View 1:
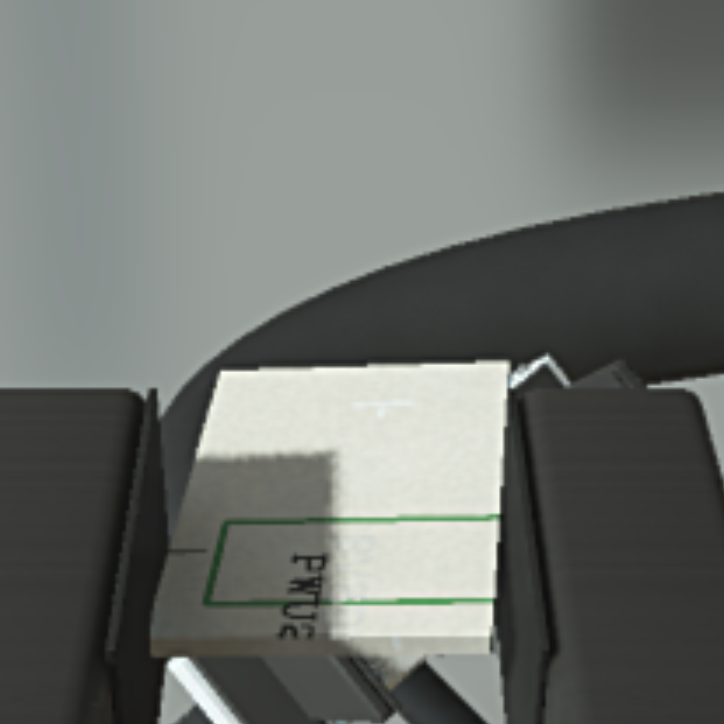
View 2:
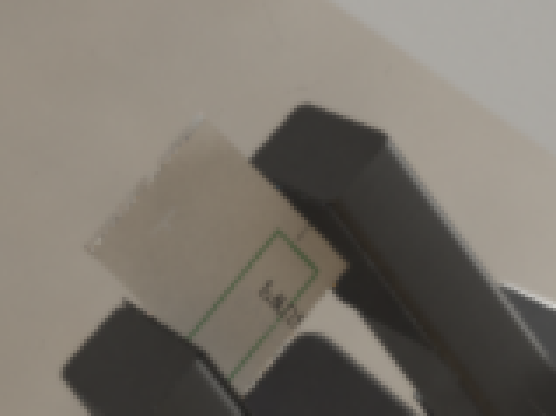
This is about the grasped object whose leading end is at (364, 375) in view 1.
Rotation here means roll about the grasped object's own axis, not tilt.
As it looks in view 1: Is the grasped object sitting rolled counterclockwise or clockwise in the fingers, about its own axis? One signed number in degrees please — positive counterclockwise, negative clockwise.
+7
